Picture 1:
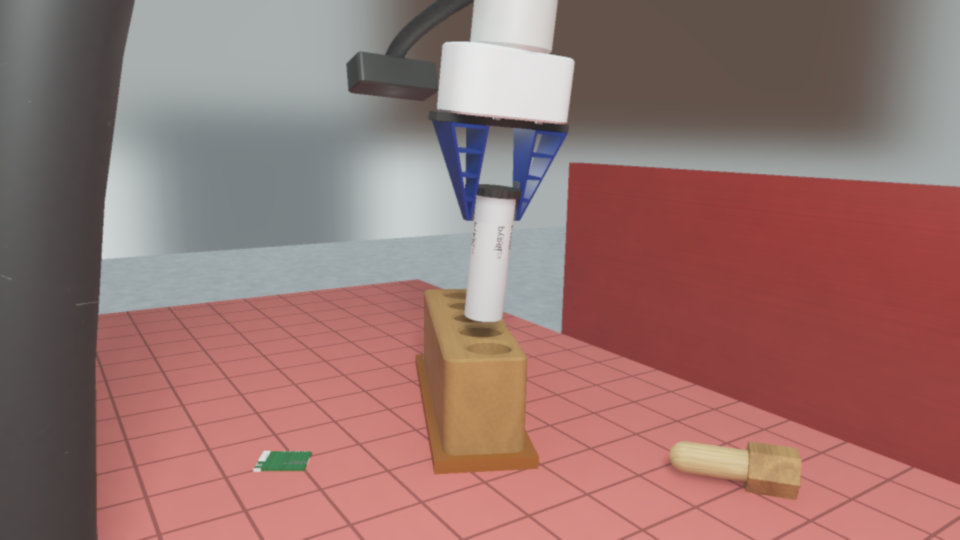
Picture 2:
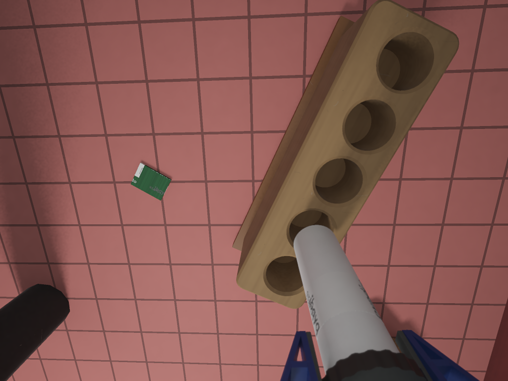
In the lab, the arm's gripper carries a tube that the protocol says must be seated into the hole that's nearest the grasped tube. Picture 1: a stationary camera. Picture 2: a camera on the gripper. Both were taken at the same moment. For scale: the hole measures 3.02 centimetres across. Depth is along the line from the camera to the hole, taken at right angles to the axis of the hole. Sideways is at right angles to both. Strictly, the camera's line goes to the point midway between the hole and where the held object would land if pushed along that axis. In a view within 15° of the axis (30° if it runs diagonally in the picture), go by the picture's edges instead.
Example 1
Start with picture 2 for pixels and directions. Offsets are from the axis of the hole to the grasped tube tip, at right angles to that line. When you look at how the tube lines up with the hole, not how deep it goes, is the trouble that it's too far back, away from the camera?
Yes
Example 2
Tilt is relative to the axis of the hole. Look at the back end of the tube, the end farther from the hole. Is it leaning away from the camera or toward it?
Away
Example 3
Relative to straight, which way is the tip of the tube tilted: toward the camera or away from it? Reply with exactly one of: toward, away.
toward
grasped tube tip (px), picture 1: (483, 316)
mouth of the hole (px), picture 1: (480, 330)
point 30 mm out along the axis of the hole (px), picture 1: (481, 290)
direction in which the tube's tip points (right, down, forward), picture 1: [-0.10, 0.97, 0.23]
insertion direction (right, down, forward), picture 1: [-0.02, 0.98, 0.19]
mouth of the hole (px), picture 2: (311, 231)
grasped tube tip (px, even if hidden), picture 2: (314, 243)
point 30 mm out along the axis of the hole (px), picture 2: (320, 254)
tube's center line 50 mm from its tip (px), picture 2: (337, 301)
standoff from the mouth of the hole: 1.08 cm
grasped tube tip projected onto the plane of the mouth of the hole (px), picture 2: (311, 235)
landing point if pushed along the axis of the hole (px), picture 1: (482, 331)
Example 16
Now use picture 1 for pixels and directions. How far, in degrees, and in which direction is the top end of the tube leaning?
5° to the right
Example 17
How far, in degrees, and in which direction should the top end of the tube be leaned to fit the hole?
5° to the left
